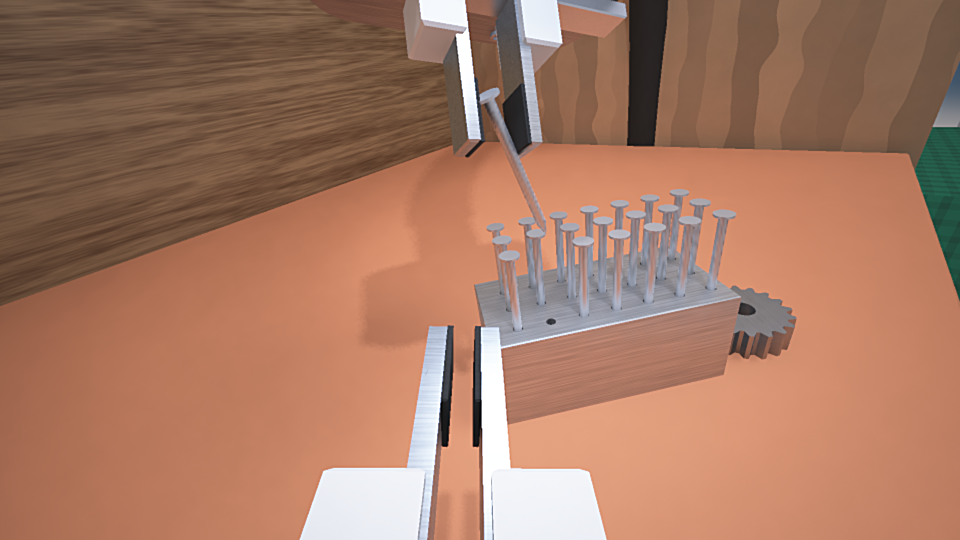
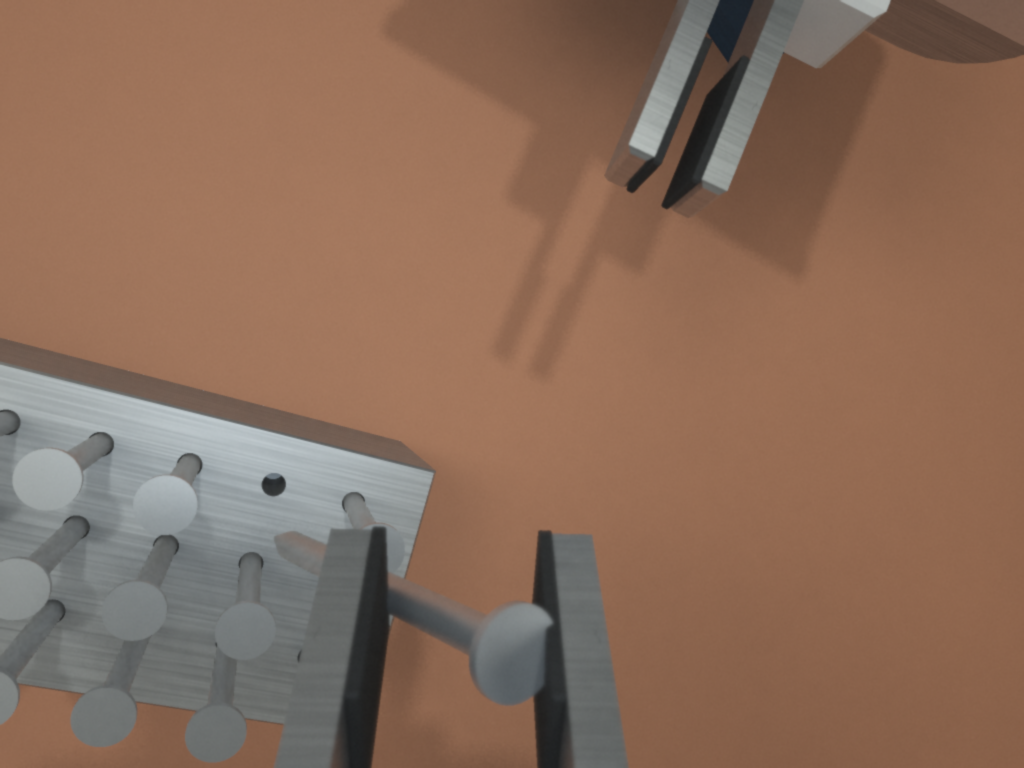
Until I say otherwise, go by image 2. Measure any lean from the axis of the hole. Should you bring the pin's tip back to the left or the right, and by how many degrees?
The right, 20°
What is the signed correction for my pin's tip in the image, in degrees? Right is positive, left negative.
20°
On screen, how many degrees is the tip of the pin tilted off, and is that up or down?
2°, down
